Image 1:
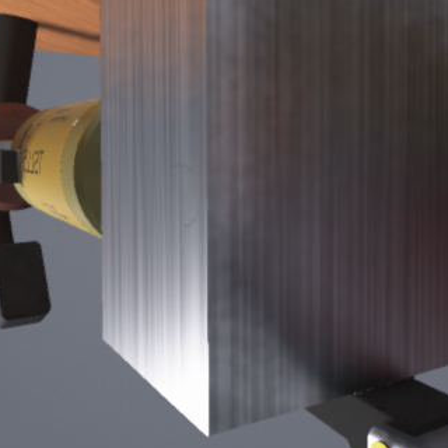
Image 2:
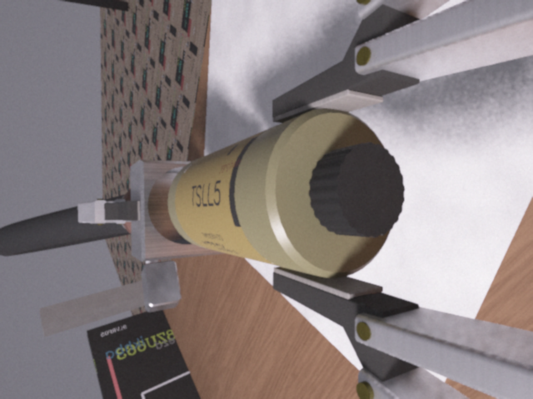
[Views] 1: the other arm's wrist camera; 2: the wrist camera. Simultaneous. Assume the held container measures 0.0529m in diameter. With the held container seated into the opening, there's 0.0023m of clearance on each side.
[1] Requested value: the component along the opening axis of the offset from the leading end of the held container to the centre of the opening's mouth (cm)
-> 5.9 cm
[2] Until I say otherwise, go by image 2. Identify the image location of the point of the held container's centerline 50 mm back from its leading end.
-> [252, 199]
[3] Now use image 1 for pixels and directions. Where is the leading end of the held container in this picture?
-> [155, 171]
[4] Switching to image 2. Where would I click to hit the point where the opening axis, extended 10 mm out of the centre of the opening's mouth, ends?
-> [192, 205]
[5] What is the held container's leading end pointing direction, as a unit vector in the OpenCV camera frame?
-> [-0.50, 0.04, 0.86]
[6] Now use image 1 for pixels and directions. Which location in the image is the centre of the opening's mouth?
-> [256, 167]
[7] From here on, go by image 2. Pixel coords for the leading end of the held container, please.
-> [212, 202]
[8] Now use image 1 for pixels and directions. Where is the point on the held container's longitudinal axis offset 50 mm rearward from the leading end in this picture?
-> [104, 165]
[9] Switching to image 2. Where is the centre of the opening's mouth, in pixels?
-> [188, 205]
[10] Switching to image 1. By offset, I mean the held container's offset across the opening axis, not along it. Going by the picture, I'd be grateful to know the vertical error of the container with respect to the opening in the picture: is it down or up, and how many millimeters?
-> Down, 4 mm
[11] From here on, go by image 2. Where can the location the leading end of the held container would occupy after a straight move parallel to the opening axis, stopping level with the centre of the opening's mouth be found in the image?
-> [183, 204]
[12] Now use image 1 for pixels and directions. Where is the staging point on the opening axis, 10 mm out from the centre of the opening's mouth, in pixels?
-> [234, 165]
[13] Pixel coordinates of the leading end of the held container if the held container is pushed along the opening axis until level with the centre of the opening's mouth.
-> [258, 183]
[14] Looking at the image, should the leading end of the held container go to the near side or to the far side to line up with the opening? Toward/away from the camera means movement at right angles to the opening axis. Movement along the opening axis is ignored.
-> Near side
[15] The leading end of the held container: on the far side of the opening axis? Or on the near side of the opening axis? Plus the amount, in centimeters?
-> Far side, 0.1 cm
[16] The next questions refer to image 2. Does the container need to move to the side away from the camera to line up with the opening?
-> Yes
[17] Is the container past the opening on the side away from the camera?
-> No
